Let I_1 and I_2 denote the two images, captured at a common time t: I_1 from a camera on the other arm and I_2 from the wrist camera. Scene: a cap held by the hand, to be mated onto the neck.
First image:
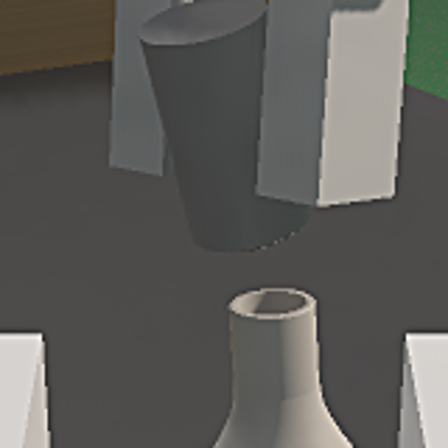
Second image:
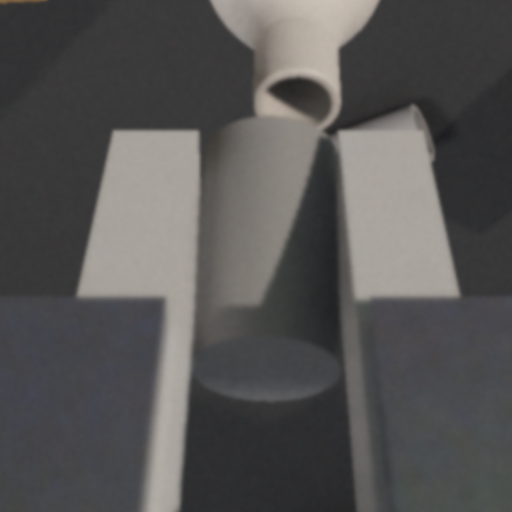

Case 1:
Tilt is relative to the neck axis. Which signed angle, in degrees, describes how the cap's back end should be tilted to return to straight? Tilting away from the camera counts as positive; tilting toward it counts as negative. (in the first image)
+9°
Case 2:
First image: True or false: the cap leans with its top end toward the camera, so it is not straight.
True
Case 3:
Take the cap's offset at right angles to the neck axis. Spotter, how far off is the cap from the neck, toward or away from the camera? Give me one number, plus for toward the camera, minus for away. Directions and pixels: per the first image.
-2.7 mm
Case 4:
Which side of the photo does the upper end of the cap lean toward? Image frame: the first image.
The left.
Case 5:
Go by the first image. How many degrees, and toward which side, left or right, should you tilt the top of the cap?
9 degrees, right
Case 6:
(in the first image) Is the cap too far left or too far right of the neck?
left
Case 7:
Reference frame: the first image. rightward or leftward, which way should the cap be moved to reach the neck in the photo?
rightward
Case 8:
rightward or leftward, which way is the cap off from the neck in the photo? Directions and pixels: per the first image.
leftward
